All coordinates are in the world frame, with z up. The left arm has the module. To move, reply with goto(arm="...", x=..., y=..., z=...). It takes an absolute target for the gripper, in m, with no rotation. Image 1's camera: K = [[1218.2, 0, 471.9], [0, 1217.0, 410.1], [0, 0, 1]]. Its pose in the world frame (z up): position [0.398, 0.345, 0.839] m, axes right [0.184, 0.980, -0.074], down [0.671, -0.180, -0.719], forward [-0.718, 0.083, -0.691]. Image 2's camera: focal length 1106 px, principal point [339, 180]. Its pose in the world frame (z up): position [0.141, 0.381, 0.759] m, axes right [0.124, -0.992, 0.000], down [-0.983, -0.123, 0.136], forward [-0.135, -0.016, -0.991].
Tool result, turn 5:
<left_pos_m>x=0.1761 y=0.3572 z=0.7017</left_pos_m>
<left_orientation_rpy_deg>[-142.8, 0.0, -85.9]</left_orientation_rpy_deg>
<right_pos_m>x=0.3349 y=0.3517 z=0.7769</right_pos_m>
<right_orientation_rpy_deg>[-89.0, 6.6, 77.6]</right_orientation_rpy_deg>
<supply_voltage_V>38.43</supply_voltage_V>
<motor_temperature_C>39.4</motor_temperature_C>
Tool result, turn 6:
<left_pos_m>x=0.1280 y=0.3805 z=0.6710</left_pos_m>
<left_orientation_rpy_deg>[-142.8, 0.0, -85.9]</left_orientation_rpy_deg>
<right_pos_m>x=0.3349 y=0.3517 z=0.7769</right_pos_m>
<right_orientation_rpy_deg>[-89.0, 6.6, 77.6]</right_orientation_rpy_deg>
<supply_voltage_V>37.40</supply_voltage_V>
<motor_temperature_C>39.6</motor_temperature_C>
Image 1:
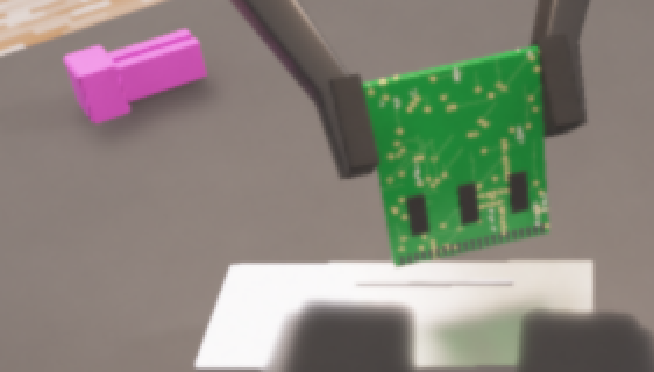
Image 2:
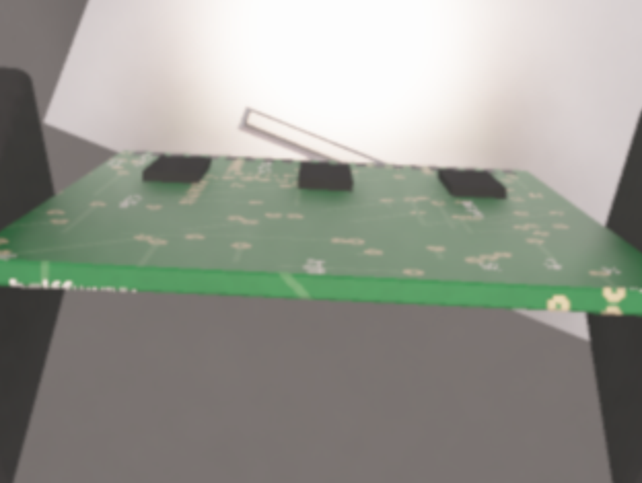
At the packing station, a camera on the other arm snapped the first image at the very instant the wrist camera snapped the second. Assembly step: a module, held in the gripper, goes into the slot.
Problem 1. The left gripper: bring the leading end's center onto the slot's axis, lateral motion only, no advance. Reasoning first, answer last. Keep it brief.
Now at x=0.1280 y=0.3805 z=0.6710
Move by x=-0.0026 y=-0.0114 z=0.0000
x: 0.1280 - 0.0026 = 0.1254
y: 0.3805 - 0.0114 = 0.3691
z: 0.6710 + 0.0000 = 0.6710
Answer: goto(arm="left", x=0.1254, y=0.3691, z=0.6710)

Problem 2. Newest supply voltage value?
37.40 V

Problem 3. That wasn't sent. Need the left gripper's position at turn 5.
x=0.1761 y=0.3572 z=0.7017
